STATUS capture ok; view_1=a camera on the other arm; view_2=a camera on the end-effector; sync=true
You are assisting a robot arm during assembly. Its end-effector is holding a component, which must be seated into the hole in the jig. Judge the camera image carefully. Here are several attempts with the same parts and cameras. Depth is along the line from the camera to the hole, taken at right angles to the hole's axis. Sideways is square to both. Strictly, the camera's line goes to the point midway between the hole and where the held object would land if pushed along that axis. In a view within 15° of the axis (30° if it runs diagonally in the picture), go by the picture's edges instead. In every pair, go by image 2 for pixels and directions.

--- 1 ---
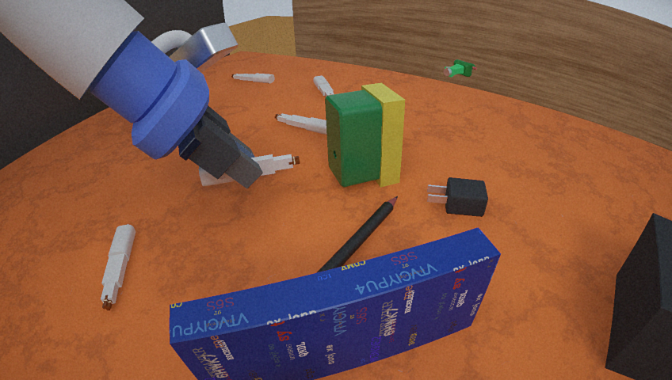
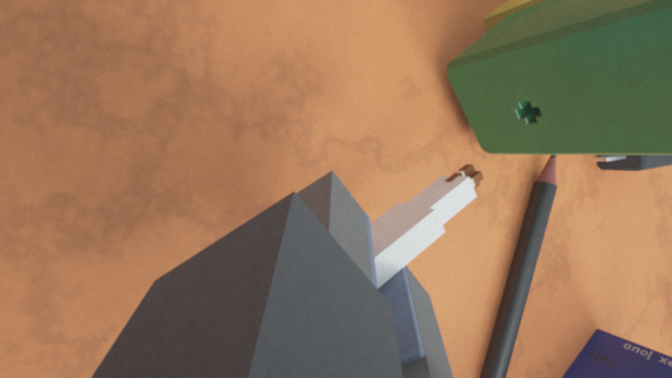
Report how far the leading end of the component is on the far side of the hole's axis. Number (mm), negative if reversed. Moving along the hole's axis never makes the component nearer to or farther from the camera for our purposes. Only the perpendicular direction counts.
-2
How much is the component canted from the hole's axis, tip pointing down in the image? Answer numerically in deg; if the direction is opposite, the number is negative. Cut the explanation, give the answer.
5
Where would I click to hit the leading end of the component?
(473, 174)
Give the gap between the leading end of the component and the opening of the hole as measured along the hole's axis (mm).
30 mm

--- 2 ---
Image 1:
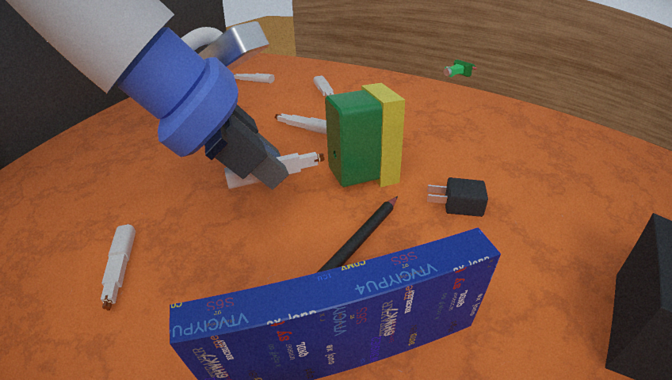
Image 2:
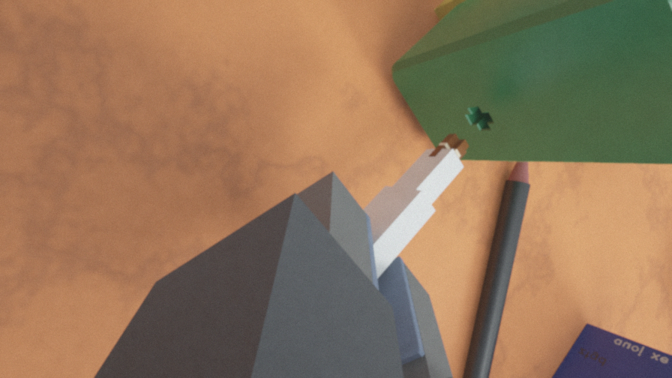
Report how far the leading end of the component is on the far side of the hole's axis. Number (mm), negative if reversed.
0
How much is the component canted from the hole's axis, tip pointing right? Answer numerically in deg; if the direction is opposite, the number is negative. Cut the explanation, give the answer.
0
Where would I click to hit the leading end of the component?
(458, 142)
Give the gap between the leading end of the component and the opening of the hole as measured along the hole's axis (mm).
10 mm
